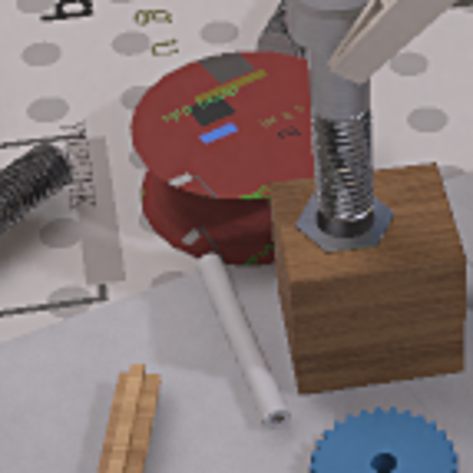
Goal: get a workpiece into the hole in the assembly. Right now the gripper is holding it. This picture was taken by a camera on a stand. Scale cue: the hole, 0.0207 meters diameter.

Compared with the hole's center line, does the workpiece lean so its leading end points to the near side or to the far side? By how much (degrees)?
near side, 0.1 degrees
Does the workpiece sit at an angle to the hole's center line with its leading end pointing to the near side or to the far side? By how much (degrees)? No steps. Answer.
near side, 0.1 degrees
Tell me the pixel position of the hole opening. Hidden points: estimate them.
(345, 217)
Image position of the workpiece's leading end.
(345, 204)
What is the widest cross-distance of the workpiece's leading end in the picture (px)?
53 px
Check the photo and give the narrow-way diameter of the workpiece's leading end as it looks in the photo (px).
35 px
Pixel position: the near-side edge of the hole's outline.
(345, 238)
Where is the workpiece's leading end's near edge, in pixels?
(346, 221)
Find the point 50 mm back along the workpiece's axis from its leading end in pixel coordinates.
(340, 87)
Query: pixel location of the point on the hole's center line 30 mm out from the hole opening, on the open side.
(342, 150)
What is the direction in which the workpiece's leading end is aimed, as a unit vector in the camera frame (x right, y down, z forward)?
[-0.02, 0.66, 0.75]
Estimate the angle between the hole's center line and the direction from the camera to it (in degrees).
47.6 degrees
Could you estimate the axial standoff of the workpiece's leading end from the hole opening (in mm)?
6.2 mm
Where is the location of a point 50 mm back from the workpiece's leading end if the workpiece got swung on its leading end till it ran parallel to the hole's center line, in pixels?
(340, 87)
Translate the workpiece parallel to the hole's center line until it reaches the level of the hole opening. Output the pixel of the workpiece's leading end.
(345, 217)
